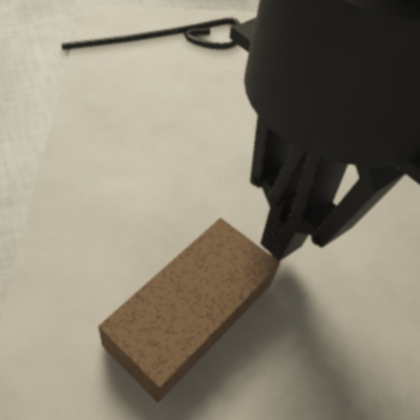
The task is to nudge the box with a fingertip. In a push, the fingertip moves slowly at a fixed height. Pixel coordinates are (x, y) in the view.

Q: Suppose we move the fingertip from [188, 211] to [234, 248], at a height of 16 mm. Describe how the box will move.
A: It slides, and turns clockwise by about 20° (seen from above).
